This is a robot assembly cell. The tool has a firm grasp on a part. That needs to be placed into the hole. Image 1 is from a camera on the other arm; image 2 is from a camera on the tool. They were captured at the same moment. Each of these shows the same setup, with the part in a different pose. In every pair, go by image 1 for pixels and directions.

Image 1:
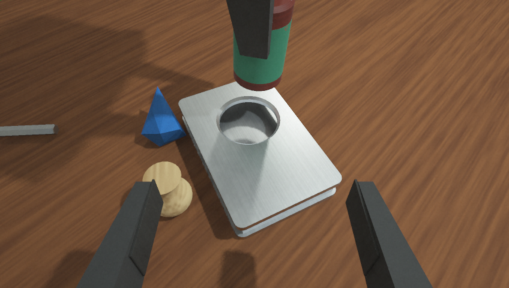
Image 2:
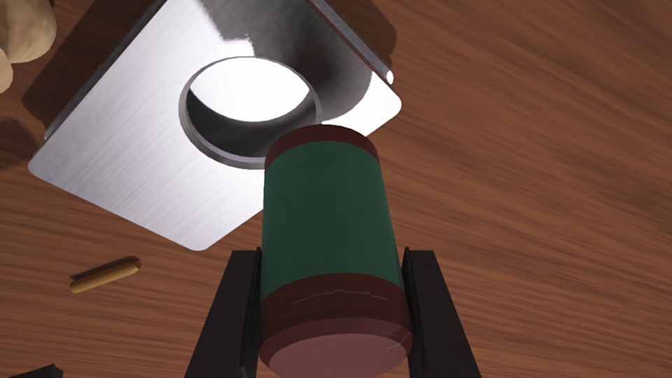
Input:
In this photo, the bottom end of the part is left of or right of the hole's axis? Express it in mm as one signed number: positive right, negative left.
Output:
5.4
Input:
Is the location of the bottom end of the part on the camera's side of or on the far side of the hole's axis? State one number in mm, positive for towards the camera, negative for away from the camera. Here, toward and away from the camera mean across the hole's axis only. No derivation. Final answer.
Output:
-18.3
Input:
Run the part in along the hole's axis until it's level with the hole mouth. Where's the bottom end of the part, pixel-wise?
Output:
(256, 98)
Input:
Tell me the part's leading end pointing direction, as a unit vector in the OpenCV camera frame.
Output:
[-0.06, 0.58, 0.82]
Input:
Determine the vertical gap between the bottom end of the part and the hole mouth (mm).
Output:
18.9

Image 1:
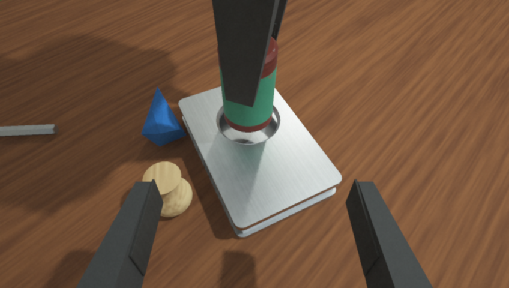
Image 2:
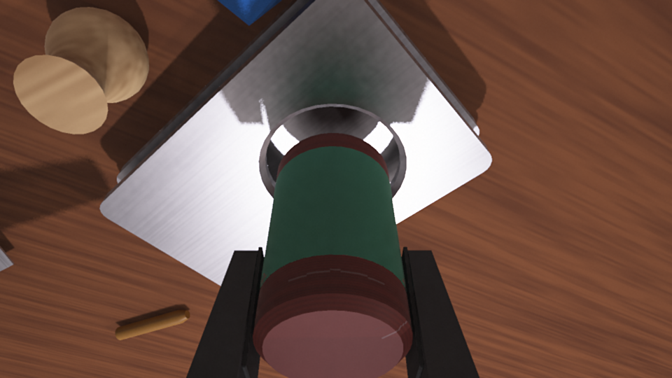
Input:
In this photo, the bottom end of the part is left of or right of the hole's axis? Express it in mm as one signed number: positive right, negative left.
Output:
0.0
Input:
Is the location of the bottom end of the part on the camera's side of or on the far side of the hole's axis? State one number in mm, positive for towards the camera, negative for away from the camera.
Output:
0.0
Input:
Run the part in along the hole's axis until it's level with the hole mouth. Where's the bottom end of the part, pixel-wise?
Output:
(248, 118)
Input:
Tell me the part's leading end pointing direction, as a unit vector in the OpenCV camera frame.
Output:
[-0.01, 0.59, 0.81]
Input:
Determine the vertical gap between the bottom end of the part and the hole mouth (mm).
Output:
2.5
